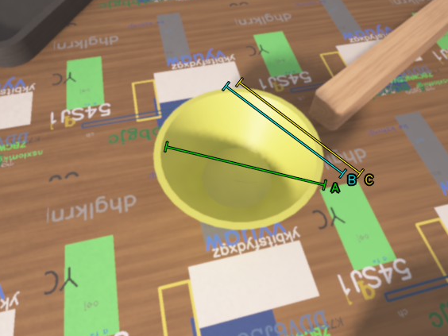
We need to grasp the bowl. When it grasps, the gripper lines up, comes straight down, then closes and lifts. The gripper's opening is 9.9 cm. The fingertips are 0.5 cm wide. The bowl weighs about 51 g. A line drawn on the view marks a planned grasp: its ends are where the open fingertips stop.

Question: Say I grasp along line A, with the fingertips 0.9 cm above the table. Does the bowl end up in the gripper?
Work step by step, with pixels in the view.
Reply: Open fingertips: (166, 146) and (324, 185)
Way in: clear.
The fingers overlap it by 2.4 cm from their tips.
Width at the pads: 8.4 cm
Once gripped, the pads press on it about 5° from head-on.
Weight: about 51 g
Center of mass: (237, 167), 0.6 cm horizontally from the middle of where it's gripped
The pads can hold that.
Answer: Yes.
